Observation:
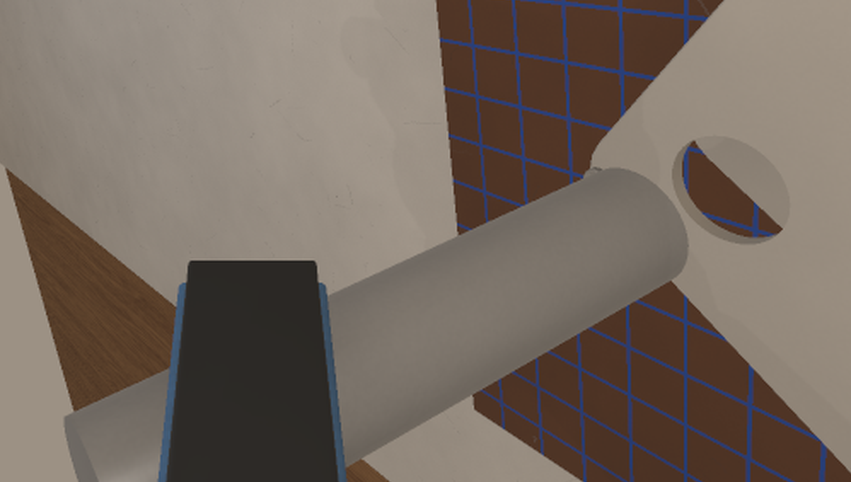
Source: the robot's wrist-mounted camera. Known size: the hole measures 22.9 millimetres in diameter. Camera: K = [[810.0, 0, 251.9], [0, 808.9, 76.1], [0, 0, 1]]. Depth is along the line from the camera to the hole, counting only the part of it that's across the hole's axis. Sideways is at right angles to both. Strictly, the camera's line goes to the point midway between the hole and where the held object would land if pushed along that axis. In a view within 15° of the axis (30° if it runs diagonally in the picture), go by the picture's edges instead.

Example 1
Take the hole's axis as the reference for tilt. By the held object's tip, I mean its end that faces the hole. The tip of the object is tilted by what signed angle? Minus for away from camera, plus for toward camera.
+2°
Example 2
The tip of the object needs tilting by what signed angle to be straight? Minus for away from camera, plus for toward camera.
-2°
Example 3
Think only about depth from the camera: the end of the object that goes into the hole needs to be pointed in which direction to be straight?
Away from the camera
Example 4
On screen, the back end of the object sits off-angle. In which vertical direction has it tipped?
Up
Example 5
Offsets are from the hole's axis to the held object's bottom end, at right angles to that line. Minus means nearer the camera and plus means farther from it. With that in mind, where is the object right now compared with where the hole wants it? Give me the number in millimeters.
+1.2 mm
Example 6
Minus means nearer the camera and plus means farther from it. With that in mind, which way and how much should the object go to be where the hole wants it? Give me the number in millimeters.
-1.2 mm
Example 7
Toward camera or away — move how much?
1.2 mm toward the camera.
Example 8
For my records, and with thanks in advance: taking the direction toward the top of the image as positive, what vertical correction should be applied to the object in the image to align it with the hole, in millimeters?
-3.8 mm
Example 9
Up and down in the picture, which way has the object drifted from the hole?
Up
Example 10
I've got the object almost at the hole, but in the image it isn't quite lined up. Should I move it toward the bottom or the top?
bottom
